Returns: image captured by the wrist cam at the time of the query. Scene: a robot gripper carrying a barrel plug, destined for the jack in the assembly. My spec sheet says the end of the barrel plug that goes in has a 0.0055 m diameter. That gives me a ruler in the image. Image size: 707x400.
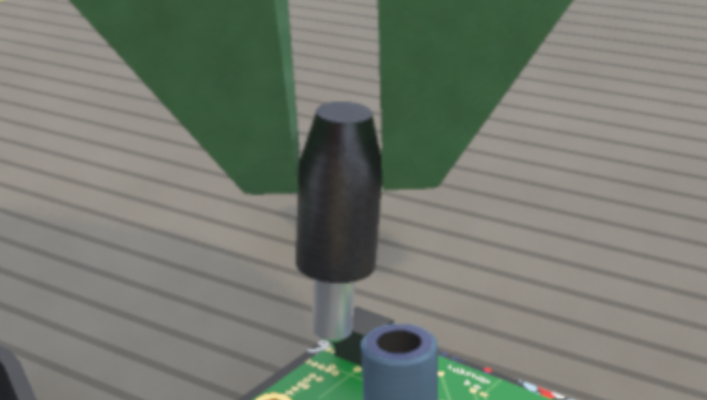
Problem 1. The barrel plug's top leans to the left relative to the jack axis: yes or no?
No

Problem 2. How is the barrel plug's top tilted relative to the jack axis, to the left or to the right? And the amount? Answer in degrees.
Right, 5.4°
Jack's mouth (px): (399, 341)
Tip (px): (331, 334)
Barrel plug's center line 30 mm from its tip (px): (343, 129)
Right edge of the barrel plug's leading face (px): (345, 334)
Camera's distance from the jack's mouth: 16.3 cm
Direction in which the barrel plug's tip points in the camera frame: [-0.02, 0.88, 0.48]
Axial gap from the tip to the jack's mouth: 1.7 mm
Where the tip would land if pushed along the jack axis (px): (331, 344)
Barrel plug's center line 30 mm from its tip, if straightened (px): (320, 128)
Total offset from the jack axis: 9.1 mm
